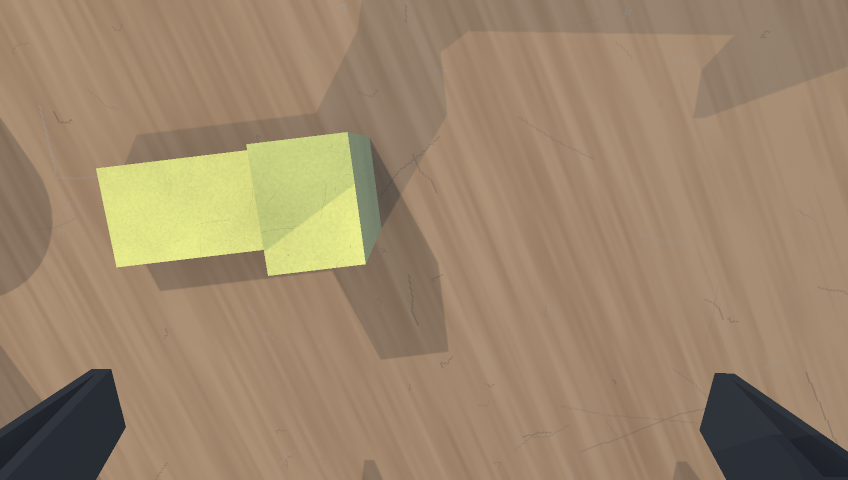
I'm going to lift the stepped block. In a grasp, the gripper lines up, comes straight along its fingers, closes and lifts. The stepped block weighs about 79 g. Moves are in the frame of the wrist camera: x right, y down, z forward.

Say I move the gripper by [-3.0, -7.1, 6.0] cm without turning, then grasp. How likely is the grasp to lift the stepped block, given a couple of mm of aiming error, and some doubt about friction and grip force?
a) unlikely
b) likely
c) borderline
b

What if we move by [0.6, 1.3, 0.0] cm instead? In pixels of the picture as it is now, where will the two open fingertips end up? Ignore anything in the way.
[152, 470] and [740, 473]
